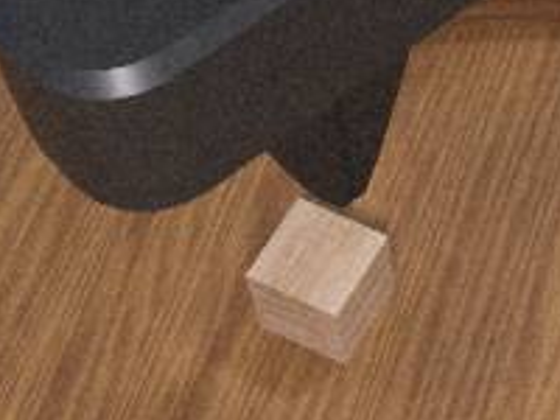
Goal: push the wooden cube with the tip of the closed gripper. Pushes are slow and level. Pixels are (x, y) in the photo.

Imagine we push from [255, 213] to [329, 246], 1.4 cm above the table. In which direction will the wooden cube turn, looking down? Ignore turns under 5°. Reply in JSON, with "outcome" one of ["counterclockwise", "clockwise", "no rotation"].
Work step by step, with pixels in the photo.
In the photo, it goes mostly right.
The center of mass is at [322, 282]. Projected to the push's height, it's at [323, 287].
The push's line passes above the center of mass.
Pushing right, above the center of mass, turns it clockwise.
Answer: {"outcome": "clockwise"}
